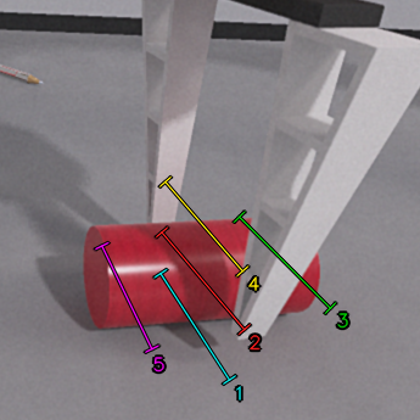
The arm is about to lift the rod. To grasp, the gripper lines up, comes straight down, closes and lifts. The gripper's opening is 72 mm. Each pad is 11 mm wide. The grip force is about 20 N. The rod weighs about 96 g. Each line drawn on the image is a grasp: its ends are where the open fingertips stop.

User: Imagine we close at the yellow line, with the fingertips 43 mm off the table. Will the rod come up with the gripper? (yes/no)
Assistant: no
